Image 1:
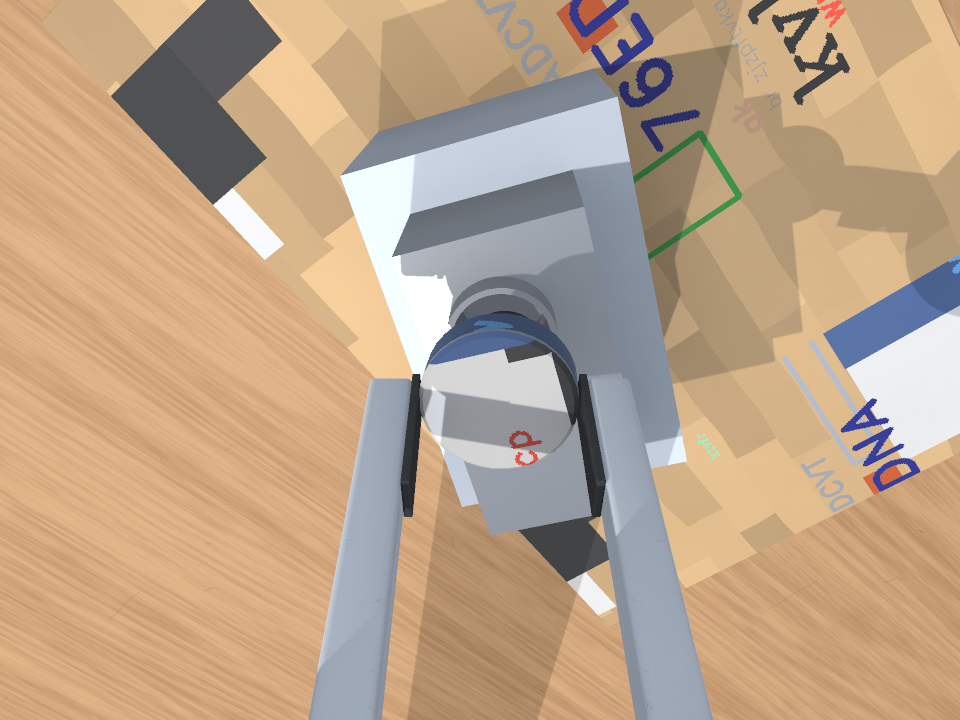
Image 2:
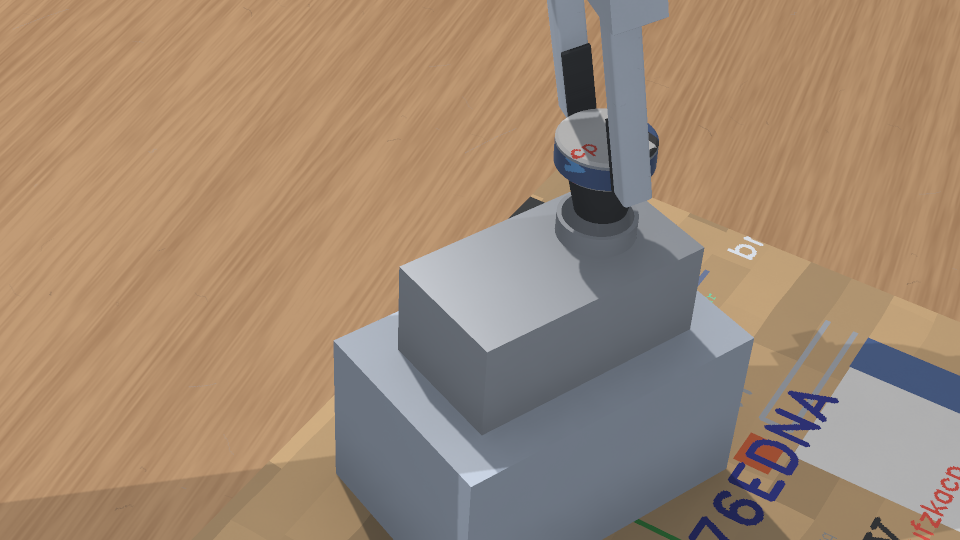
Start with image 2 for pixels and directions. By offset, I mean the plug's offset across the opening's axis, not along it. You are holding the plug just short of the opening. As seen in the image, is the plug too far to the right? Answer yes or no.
Yes
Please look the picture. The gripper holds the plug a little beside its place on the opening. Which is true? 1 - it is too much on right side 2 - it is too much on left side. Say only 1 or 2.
1
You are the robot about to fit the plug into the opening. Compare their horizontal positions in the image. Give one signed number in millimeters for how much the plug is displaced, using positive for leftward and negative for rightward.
-0.7 mm
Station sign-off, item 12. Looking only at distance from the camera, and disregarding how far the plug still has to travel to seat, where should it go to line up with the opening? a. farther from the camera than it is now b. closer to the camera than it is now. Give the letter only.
a
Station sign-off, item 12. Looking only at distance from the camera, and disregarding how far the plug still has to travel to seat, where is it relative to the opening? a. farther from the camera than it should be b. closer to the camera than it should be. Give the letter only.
b
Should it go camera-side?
No.
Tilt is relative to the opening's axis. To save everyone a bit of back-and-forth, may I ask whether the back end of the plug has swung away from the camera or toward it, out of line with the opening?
Away
